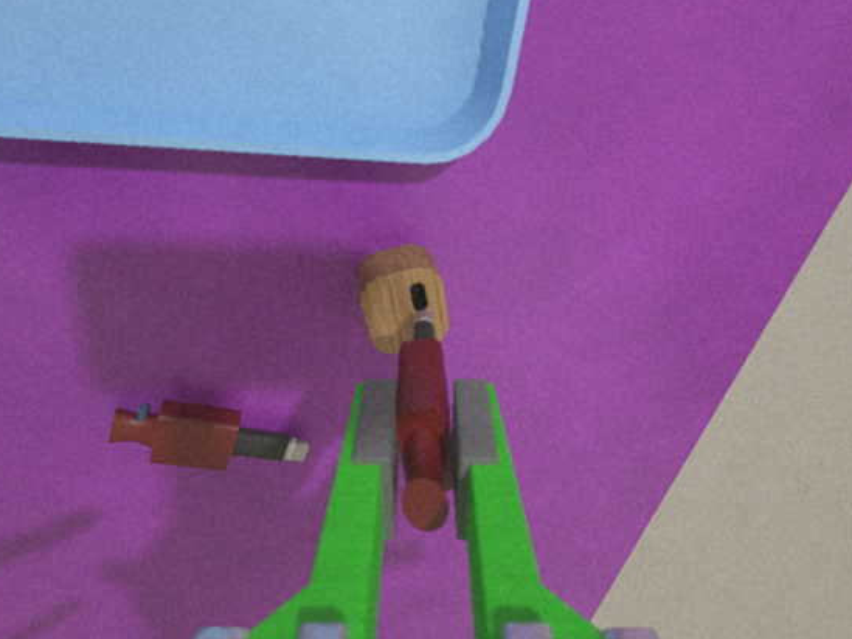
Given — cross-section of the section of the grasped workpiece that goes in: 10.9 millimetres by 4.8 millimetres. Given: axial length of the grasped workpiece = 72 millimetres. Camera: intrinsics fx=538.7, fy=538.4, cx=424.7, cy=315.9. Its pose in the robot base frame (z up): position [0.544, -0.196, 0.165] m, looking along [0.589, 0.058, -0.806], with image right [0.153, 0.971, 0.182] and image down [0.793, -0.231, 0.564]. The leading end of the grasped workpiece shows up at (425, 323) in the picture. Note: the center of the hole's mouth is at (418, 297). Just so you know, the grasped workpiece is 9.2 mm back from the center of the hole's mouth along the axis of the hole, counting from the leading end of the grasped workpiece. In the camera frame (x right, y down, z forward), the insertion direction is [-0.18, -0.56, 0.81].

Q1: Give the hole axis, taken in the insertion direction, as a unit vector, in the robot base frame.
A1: [0.00, 0.00, -1.00]

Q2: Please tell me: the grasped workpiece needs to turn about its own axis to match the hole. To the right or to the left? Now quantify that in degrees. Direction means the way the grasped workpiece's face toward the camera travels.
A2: Left, 3°

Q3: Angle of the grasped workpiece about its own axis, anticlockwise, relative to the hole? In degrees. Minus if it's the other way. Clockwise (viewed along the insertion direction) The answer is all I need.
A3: -3

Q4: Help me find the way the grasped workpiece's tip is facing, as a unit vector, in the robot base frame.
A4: [0.11, 0.17, -0.98]

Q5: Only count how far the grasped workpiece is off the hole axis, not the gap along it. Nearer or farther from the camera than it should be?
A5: farther

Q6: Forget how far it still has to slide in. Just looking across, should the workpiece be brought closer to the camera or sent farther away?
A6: closer

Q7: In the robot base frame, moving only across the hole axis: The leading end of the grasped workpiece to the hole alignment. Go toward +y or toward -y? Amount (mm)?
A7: 0 mm

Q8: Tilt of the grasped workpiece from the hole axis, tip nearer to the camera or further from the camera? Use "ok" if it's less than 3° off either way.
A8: Further

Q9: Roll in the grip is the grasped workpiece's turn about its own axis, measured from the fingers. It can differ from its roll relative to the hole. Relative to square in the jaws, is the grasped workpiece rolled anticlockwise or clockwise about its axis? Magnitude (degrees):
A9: Anticlockwise, 7°

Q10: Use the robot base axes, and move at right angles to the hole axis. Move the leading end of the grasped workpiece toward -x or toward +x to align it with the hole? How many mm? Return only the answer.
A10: -x, 4 mm

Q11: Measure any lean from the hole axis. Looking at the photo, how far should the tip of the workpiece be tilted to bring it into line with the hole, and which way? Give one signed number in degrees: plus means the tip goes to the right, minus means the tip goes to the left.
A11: -9°

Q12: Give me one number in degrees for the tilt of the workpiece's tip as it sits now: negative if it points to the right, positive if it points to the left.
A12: -9°
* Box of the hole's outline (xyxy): [409, 282, 428, 311]
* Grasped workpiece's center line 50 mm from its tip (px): (425, 431)
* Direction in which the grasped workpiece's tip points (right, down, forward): [0.00, -0.51, 0.86]
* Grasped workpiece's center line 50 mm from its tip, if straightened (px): (462, 440)
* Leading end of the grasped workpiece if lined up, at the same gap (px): (423, 312)
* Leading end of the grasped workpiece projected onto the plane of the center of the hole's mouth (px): (420, 308)
